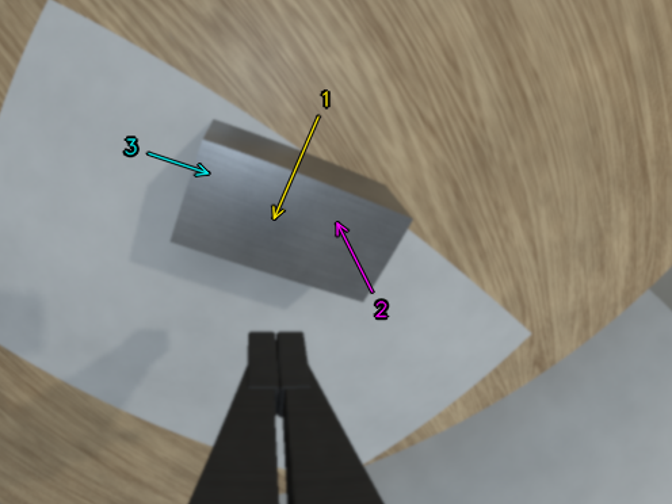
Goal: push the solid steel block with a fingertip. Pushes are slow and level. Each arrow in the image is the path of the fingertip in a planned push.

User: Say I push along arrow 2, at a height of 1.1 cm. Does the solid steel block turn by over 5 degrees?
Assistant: Yes.
